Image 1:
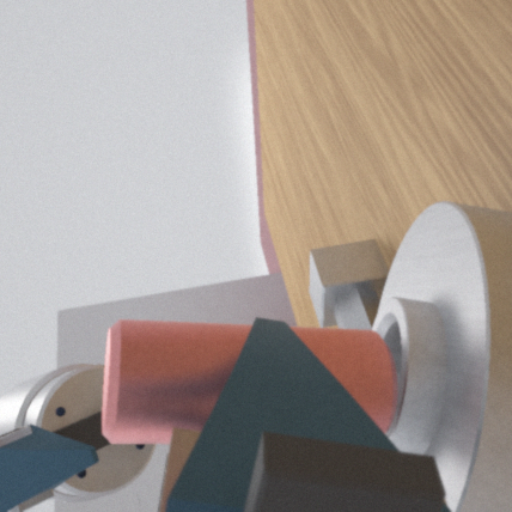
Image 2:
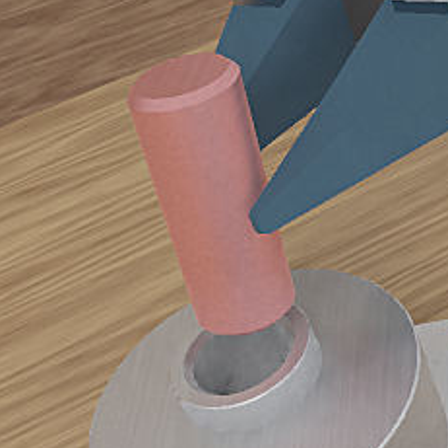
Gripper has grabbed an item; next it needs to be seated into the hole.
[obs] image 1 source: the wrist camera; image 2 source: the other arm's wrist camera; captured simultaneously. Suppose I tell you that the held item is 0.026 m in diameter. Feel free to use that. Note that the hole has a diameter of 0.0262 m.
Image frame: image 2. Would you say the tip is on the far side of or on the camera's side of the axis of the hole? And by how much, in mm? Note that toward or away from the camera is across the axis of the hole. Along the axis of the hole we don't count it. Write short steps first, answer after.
Image 2: tip at (247, 310), hole at (238, 350)
Image 1: tip at (377, 386), hole at (382, 373)
Let g be the gap along the axis, d the offset away from image 2's camera, and s the offset to the right in image 2
s ≈ 6.7 mm
In image 2 it looks 7.9 mm out along the axis: 0.78 g + 0.63 d - 0.01 s = 7.9
In image 1 it looks 0.7 mm out along the axis: 0.96 g - 0.25 d - 0.1 s = 0.7
Solving: g = 3.6 mm, d = 8.2 mm
So: Far side, 8.2 mm

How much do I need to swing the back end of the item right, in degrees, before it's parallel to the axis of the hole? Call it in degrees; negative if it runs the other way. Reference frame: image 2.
-9

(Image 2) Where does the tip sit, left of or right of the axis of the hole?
Right

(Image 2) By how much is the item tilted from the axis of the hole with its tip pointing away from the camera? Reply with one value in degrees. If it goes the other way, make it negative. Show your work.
If it were straight, the item would be seen about 53° from end-on
It's seen about 58° from end-on
Its back end leans 58 - 53 = 5° away from the camera, so its tip points towards the camera
So: -5
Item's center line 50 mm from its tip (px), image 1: (162, 381)
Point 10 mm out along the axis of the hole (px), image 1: (342, 367)
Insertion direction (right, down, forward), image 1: [0.98, 0.16, 0.07]
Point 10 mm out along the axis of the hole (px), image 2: (223, 322)
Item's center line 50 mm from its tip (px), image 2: (194, 126)
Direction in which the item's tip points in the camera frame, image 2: [0.23, 0.72, 0.65]
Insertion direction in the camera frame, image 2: [0.35, 0.60, 0.72]
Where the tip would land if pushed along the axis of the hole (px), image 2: (252, 320)
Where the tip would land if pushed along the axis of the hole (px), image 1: (392, 388)
